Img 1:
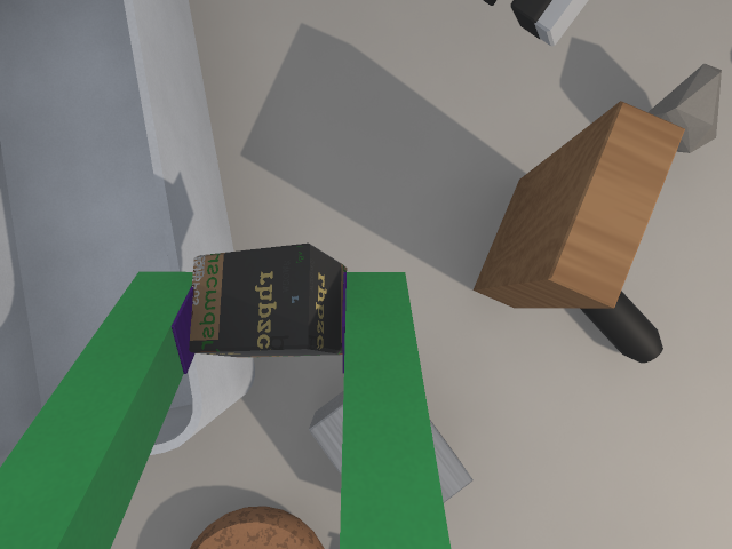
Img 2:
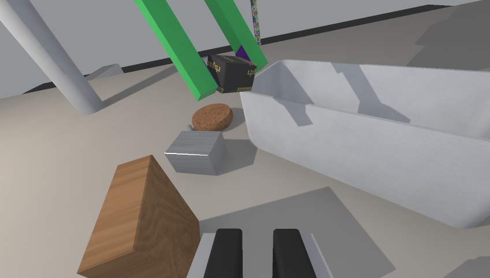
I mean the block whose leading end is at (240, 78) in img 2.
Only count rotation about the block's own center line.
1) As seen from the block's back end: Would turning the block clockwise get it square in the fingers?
yes
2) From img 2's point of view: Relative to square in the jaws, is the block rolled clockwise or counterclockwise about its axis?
clockwise
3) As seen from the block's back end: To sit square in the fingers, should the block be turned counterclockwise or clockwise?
clockwise
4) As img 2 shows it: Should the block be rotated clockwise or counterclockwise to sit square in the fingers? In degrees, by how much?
counterclockwise, 21°
